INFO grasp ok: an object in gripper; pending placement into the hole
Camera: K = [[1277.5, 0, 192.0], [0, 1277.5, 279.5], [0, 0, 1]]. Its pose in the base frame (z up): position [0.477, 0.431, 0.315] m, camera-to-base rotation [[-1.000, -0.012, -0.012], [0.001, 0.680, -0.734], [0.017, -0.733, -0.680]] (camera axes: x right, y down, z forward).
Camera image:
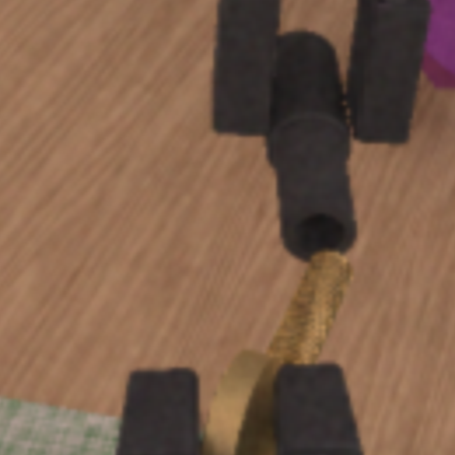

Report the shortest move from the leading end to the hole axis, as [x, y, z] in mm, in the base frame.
[1.9, -0.1, 2.0]
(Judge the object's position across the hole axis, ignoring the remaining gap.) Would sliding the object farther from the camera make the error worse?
Yes
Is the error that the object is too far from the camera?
Yes
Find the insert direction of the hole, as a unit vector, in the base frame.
[0.00, -1.00, -0.03]
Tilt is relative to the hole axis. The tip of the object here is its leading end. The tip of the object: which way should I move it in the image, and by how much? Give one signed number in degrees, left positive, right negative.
21°
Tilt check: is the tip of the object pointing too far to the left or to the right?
right
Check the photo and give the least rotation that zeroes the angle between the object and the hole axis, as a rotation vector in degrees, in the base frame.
[1, -1, 21]
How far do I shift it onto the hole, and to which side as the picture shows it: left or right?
1.5 mm to the left
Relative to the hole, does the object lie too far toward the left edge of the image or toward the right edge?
It lies too far toward the right edge.
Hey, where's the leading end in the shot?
(332, 268)
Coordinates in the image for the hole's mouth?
(319, 234)
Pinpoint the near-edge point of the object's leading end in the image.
(330, 250)
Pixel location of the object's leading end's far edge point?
(333, 285)
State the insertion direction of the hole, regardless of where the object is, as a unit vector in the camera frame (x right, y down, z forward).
[0.00, -0.66, 0.75]
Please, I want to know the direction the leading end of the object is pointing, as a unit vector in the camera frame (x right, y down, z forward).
[0.36, -0.62, 0.70]
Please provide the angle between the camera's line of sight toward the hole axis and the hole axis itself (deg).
39
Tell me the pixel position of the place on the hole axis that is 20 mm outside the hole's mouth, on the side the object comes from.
(328, 311)
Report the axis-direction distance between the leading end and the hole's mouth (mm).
6.7
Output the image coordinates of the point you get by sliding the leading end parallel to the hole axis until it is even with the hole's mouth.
(328, 243)
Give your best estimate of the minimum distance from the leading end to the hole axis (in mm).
2.8
